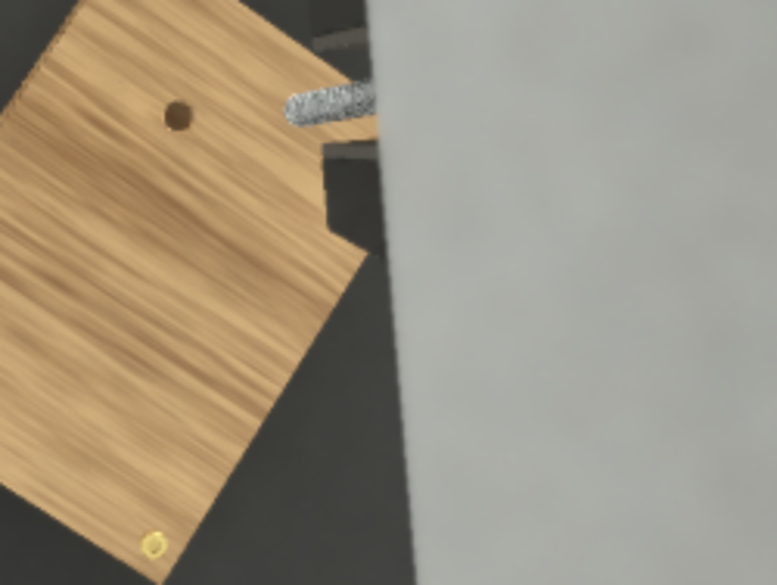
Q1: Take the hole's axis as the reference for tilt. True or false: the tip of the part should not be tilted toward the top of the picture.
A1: False
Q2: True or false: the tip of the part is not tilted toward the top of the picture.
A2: True
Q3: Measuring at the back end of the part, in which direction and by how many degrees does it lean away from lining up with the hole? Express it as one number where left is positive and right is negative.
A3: -6°
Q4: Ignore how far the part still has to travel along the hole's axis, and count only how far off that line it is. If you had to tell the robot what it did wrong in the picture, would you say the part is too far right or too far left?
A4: I'd say it's too far left.
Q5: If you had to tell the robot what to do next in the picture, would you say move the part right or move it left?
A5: I'd say move it right.
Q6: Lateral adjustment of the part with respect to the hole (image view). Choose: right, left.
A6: Right
